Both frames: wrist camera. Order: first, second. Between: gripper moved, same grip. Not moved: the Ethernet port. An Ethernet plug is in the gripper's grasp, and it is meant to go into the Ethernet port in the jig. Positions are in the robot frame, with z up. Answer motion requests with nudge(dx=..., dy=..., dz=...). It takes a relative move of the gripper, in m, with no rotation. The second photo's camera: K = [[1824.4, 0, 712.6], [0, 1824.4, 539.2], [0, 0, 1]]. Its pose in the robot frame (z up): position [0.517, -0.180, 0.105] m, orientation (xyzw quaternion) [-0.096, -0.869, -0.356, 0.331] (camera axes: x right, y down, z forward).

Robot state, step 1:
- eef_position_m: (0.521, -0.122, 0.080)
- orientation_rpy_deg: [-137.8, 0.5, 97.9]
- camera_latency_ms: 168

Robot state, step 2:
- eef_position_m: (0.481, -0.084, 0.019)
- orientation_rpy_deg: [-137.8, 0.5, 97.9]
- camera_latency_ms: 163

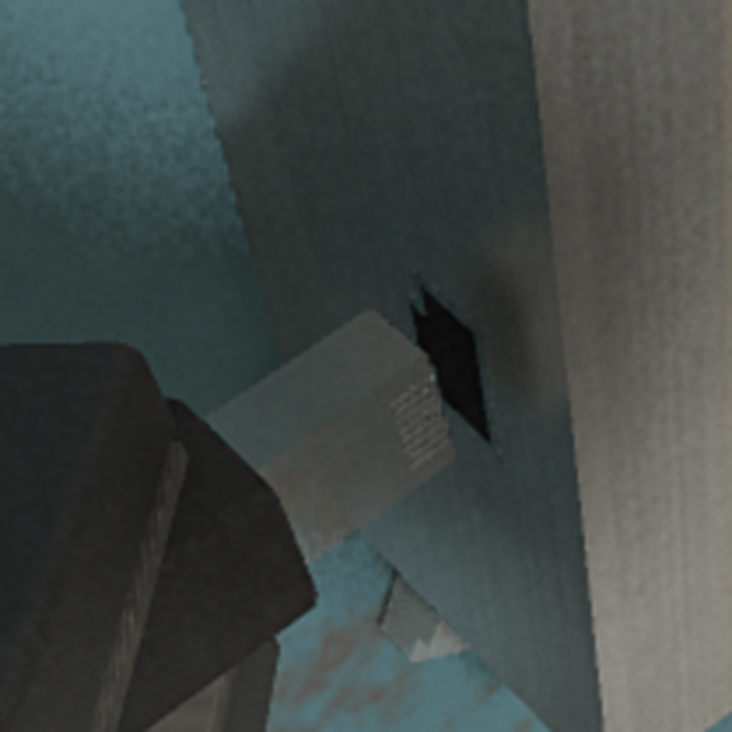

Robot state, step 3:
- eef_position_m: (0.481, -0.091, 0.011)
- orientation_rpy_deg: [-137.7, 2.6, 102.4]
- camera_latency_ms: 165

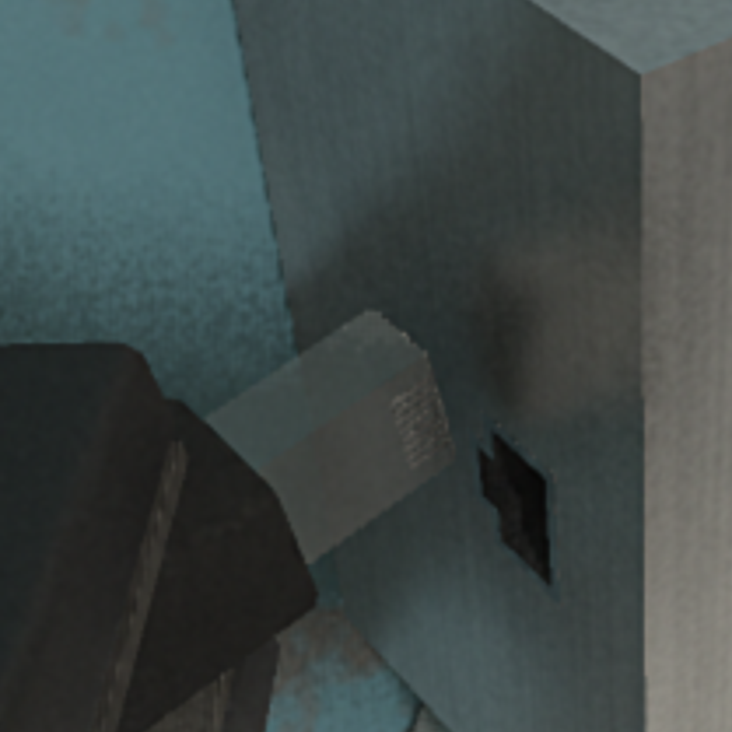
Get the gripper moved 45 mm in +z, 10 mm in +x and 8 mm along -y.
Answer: nudge(dx=0.010, dy=-0.008, dz=0.045)
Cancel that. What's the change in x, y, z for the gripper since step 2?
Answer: (0.000, -0.007, -0.008)
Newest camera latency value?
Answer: 165 ms
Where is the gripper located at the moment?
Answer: (0.481, -0.091, 0.011)
